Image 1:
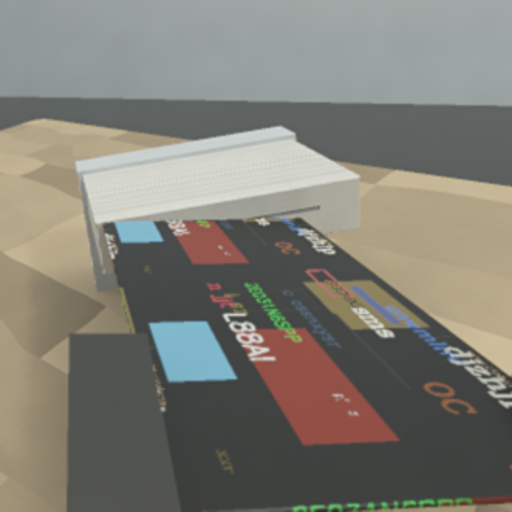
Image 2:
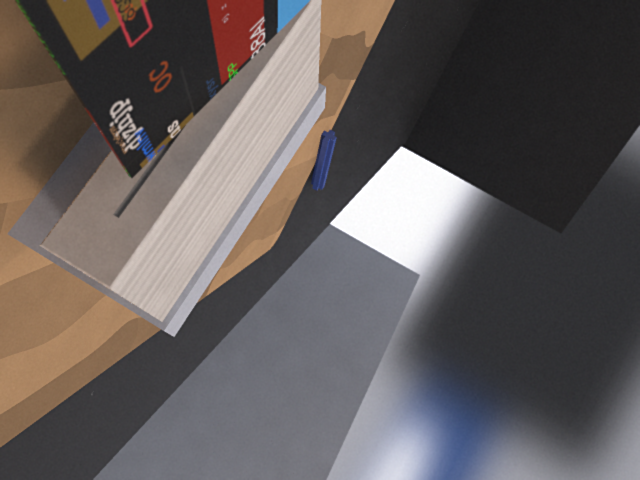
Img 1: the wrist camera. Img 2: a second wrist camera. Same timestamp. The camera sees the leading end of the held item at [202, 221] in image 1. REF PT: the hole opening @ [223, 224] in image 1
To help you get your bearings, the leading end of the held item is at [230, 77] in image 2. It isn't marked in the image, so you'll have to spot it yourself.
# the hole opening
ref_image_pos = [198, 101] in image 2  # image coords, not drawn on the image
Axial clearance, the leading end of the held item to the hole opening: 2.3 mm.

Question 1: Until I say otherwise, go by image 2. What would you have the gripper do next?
Tilt the held item's back end 2° left, pivoting on its tip. Twist it 9° counterclockwise, as seen from its back end. Move the held item 7 mm left and 2 mm towards the camera. Then slide it straight in.
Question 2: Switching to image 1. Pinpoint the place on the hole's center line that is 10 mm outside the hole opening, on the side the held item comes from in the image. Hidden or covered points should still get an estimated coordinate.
[237, 240]
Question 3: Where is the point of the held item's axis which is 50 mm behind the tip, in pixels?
[283, 323]
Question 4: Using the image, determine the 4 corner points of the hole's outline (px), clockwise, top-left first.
[130, 239], [316, 206], [316, 210], [130, 243]
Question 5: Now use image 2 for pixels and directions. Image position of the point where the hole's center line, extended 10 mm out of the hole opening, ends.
[189, 74]
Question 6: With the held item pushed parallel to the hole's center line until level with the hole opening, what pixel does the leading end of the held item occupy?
[231, 84]
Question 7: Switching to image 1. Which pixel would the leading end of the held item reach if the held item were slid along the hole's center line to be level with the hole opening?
[199, 217]
